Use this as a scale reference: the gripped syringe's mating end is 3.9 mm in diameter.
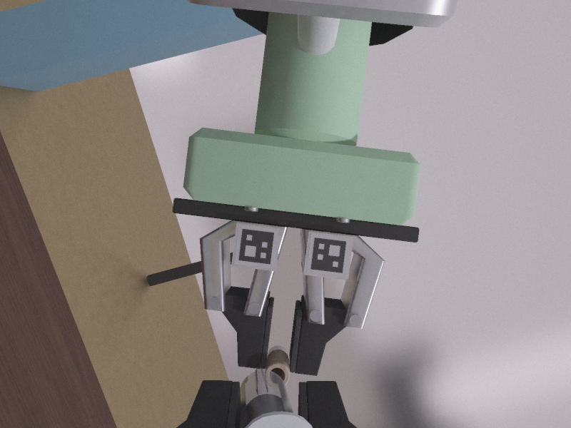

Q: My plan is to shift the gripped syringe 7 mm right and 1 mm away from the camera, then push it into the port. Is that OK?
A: No. Tilt the gripped syringe's rear end 6 degrees left, pivoting on its leading end. Then make that move, and guide it straight in.
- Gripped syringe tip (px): (259, 371)
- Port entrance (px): (277, 375)
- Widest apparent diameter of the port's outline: 16 px
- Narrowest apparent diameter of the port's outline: 16 px
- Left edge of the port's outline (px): (269, 374)
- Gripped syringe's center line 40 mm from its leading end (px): (266, 417)
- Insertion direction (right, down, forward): [0.00, 0.05, 1.00]
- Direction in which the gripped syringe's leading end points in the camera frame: [-0.11, 0.03, 0.99]
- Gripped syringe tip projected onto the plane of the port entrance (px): (259, 370)
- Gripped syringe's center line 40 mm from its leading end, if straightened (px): (251, 414)
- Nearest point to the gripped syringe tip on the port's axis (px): (277, 377)
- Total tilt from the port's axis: 6 degrees
